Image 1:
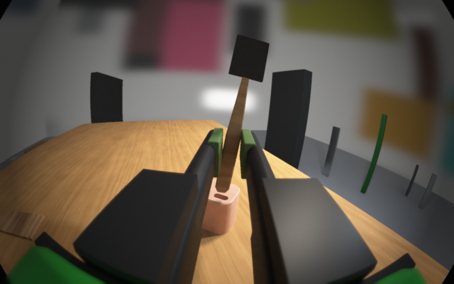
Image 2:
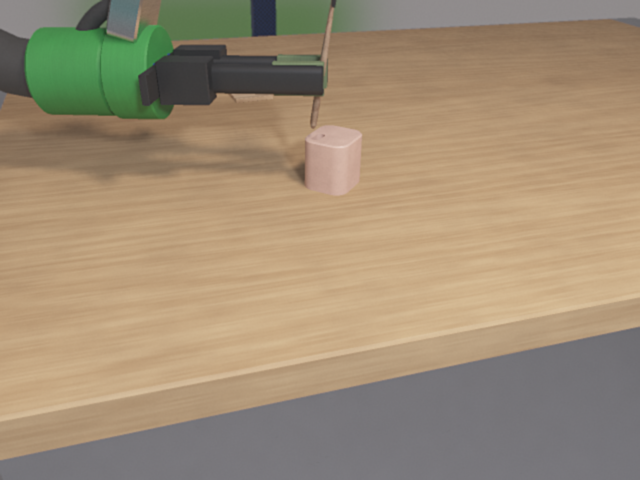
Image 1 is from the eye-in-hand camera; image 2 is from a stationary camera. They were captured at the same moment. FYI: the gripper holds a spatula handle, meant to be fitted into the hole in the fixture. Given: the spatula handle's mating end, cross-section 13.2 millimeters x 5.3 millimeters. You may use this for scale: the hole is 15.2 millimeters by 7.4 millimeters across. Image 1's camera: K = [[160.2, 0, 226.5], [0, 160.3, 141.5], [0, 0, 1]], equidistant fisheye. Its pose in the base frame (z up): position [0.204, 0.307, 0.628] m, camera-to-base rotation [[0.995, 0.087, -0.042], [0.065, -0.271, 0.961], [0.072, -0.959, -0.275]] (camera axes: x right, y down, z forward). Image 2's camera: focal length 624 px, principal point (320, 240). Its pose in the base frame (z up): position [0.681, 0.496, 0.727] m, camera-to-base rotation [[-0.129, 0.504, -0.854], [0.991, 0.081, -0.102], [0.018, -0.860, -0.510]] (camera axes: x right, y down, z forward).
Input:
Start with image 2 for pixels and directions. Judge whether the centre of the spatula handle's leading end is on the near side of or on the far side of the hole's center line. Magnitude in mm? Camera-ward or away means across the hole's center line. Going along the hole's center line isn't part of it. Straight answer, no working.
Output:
0 mm

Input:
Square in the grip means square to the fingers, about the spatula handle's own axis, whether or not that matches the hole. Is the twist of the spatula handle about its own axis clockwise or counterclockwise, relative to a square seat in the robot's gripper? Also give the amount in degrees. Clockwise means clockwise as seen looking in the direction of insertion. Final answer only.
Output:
counterclockwise, 8°

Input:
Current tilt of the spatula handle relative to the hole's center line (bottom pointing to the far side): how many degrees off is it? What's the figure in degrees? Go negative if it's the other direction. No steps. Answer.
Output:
+8

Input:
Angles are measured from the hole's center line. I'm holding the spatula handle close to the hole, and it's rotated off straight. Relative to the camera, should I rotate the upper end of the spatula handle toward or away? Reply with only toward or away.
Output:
away

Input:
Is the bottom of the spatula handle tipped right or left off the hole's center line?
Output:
left

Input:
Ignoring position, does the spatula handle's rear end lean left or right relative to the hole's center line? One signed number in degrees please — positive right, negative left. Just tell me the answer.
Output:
+8

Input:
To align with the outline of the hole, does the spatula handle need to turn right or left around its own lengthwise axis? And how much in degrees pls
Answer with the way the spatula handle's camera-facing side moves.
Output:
left, 28°

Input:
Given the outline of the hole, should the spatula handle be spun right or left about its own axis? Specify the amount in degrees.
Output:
left, 28°

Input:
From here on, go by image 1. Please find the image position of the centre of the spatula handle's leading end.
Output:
(221, 191)

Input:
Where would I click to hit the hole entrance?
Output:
(220, 196)

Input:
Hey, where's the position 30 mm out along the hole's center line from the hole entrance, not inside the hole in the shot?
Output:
(222, 169)

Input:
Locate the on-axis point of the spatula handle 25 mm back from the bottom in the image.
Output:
(226, 166)

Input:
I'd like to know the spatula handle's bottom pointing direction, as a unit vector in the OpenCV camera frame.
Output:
[-0.20, 0.97, 0.13]

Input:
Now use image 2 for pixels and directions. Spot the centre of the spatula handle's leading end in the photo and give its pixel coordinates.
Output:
(312, 126)

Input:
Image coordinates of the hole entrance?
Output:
(318, 136)

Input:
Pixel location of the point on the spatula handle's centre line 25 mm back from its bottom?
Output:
(317, 98)

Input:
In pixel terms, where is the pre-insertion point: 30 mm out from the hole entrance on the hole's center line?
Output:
(318, 101)

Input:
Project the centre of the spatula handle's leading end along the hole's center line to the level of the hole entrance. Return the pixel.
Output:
(312, 136)

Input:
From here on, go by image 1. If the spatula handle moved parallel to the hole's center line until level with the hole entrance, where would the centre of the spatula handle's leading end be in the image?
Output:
(220, 199)

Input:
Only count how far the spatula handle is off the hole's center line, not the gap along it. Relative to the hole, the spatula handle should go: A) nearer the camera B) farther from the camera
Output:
B

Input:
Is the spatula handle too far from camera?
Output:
No

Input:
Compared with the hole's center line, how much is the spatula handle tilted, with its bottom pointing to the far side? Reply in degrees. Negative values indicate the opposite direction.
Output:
-8

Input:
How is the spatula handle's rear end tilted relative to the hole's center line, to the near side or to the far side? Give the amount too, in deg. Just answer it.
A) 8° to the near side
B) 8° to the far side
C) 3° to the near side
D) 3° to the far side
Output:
B
